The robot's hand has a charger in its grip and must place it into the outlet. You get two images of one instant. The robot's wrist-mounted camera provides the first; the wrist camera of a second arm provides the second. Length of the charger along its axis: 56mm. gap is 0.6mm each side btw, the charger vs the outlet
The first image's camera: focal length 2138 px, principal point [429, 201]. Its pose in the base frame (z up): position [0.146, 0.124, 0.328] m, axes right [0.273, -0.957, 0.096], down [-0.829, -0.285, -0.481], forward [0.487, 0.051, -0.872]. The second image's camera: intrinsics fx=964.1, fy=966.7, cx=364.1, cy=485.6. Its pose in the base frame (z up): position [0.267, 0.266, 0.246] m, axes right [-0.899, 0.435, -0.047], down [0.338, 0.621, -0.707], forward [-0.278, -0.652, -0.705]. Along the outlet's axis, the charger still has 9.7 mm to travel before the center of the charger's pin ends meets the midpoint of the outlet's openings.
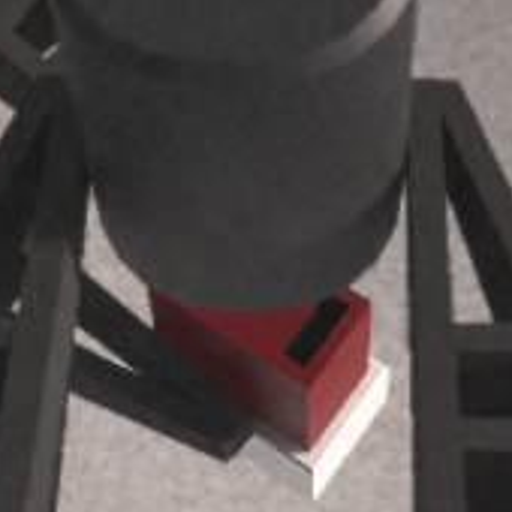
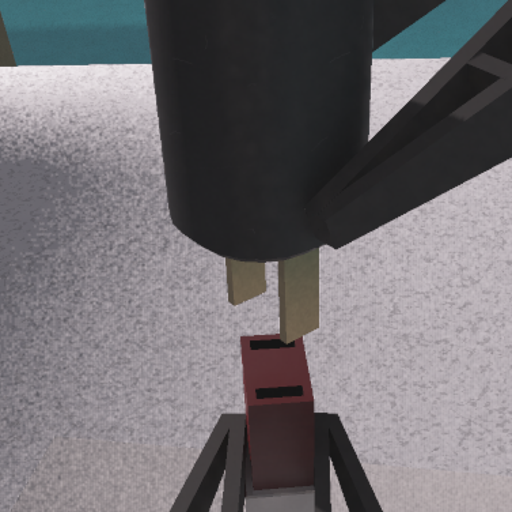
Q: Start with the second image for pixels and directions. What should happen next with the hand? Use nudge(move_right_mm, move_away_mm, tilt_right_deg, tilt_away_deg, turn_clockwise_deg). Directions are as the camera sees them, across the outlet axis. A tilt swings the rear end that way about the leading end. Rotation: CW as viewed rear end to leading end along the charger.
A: nudge(0.1, 0.0, 0, 0, 34)
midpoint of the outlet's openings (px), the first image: [259, 293]
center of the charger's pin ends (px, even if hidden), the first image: [257, 249]
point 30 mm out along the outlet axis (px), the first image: [250, 148]
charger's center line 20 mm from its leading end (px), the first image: [250, 147]
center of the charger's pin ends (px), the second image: [273, 316]
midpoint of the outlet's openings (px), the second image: [275, 367]
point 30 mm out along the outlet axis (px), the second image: [269, 194]
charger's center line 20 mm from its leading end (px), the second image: [268, 196]
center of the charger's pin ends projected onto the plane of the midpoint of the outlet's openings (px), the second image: [275, 367]
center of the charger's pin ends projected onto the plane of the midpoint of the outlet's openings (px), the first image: [260, 292]
